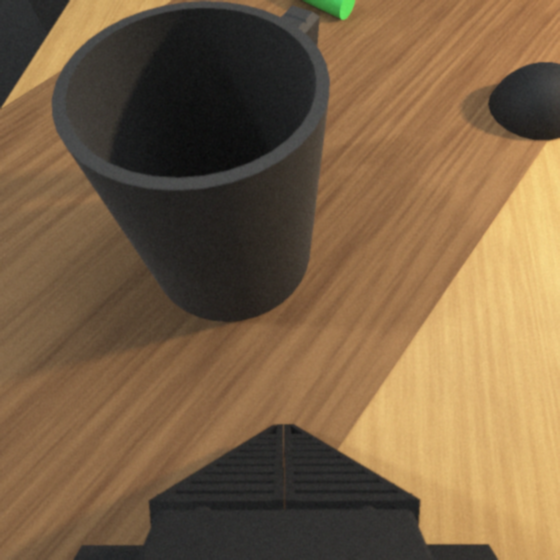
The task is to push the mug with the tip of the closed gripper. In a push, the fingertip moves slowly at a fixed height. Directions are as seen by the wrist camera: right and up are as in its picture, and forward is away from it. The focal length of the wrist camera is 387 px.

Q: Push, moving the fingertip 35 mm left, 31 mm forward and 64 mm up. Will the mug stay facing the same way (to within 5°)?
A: No.

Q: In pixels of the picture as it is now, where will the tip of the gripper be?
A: (202, 265)
